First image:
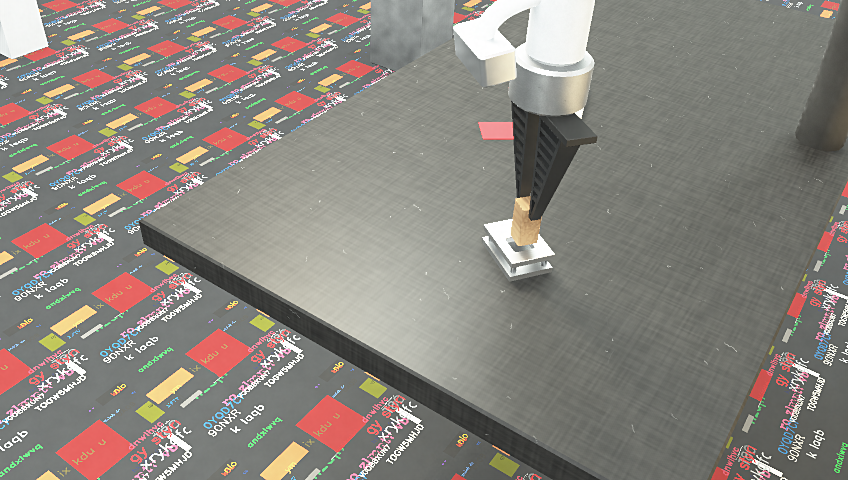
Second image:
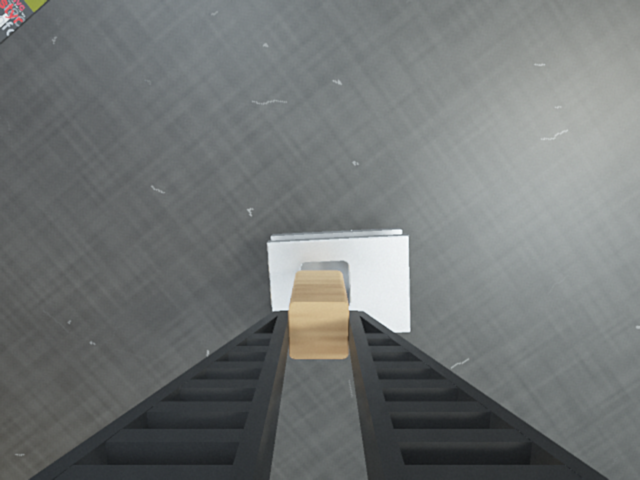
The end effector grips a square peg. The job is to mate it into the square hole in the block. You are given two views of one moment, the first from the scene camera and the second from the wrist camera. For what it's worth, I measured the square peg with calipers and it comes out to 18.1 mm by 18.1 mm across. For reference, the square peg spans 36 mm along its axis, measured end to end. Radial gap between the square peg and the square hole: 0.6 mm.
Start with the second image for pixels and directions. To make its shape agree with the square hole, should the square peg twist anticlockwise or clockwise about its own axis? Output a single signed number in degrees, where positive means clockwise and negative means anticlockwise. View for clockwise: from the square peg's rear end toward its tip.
-3
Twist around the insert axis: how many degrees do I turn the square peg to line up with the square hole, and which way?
3°, counterclockwise
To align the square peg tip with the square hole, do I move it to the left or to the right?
Right
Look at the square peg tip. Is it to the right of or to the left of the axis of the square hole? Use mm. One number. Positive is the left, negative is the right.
+2.8
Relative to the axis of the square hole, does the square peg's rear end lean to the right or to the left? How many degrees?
0°
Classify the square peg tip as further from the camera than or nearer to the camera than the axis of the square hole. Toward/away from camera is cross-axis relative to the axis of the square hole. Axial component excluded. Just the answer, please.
Further
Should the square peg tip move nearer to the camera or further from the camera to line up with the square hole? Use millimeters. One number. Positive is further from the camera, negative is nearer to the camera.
-1.0
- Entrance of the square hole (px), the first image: [520, 243]
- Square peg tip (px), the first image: [523, 238]
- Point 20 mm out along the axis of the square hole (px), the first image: [523, 224]
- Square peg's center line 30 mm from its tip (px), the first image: [528, 209]
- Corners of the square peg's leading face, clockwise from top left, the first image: [509, 233], [529, 230], [538, 243], [518, 246]
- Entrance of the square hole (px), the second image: [325, 285]
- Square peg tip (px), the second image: [318, 293]
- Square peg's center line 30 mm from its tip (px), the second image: [318, 322]
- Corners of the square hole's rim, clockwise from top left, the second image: [300, 263], [348, 260], [350, 307], [302, 309]
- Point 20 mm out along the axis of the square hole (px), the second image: [326, 301]
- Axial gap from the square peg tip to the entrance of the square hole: 7.0 mm
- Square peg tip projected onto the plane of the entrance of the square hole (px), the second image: [318, 287]
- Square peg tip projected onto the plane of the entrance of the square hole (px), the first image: [522, 244]
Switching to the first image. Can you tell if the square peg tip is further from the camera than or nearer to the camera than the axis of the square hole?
Nearer
